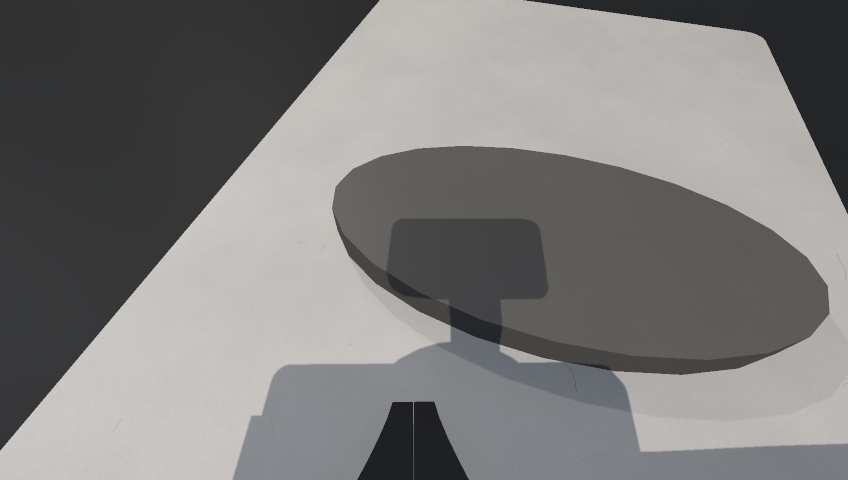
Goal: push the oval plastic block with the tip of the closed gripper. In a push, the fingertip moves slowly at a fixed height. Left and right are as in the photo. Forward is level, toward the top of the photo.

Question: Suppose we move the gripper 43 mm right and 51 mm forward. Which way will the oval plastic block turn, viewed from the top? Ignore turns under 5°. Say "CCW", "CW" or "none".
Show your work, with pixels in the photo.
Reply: The push goes from (413, 426) to (546, 261).
In the photo, it goes mostly up.
The center of mass is at (555, 243).
The push's line passes through the center of mass.
Pushing up, through the center of mass, slides it with almost no turn.
Answer: none

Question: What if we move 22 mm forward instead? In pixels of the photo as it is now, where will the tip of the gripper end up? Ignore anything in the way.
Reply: (414, 343)

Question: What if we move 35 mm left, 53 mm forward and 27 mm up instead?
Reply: (289, 196)
